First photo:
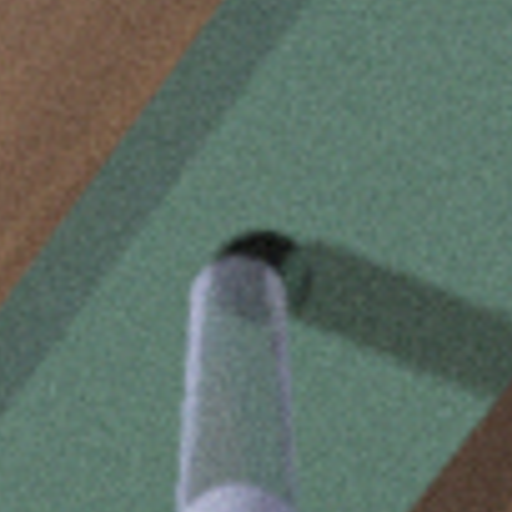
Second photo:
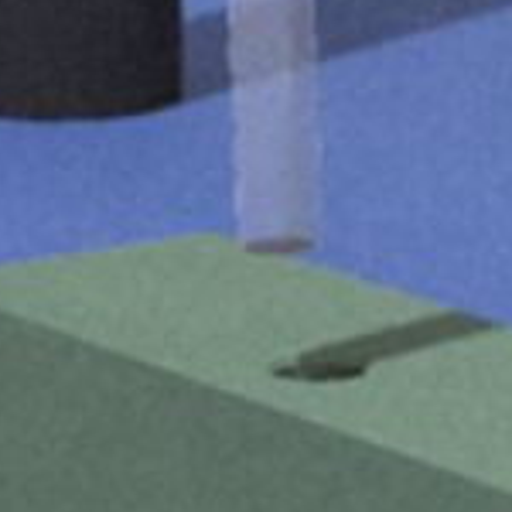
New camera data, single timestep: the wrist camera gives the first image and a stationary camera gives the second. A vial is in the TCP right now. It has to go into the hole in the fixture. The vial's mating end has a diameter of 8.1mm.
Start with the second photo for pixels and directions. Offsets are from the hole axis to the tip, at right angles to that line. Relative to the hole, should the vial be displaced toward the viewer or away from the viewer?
Away from the viewer

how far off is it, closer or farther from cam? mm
closer, 1 mm

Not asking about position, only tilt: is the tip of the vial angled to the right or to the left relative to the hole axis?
Right
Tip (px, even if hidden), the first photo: [237, 298]
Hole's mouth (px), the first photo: [263, 279]
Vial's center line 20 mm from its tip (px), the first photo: [238, 388]
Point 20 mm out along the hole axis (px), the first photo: [268, 369]
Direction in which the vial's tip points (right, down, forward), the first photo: [0.02, -0.20, 0.98]
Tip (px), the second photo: [279, 245]
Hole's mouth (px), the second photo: [319, 368]
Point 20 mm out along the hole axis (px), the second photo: [319, 164]
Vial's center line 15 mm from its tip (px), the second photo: [274, 91]
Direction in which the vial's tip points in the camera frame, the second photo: [0.02, 0.99, 0.12]
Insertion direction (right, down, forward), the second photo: [-0.01, 0.99, 0.13]
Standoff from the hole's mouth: 1.2 cm
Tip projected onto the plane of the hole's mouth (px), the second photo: [279, 371]
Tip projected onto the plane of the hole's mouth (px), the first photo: [236, 246]

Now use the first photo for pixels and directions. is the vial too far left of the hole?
yes
